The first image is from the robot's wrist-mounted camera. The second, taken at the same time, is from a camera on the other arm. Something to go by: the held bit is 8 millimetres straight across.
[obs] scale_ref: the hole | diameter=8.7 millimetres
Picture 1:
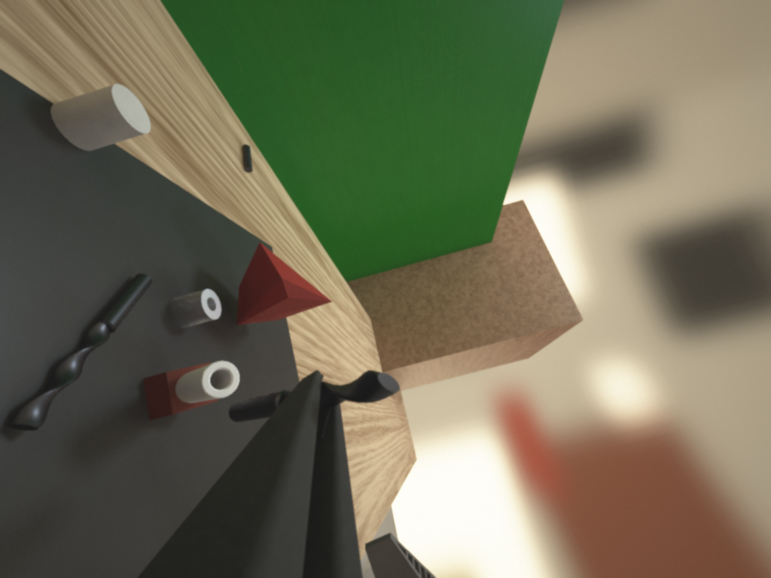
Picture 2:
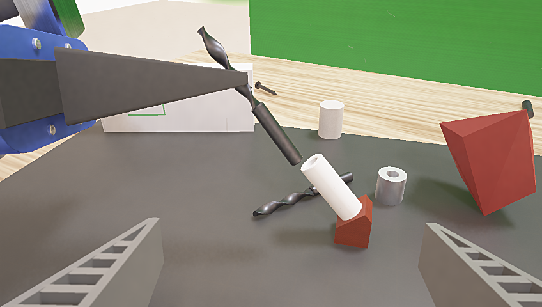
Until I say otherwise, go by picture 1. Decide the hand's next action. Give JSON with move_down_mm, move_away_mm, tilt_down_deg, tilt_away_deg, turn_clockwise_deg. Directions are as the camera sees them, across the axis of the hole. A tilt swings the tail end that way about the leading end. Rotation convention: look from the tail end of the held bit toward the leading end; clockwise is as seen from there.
{"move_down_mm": -14.2, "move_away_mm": -2.5, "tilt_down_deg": 2, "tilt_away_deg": -2, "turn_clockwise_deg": 0}
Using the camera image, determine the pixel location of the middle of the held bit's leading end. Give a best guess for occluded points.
(238, 411)
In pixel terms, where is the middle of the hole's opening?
(221, 379)
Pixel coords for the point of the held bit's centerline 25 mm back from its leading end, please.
(267, 405)
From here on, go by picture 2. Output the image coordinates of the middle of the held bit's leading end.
(297, 161)
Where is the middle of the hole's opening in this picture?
(310, 162)
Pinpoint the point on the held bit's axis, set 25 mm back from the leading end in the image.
(271, 126)
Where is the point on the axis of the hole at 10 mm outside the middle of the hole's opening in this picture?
(300, 149)
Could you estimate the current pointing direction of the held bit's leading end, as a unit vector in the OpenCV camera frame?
[0.58, 0.78, 0.24]
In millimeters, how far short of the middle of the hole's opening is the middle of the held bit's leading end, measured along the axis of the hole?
9.6 mm
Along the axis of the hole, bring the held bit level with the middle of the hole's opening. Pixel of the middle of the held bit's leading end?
(308, 174)
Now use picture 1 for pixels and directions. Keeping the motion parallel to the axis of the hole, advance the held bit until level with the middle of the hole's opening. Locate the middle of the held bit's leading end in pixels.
(229, 412)
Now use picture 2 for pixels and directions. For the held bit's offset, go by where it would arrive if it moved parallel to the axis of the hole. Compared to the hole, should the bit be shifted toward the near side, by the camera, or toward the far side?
Toward the far side, 13.2 mm.
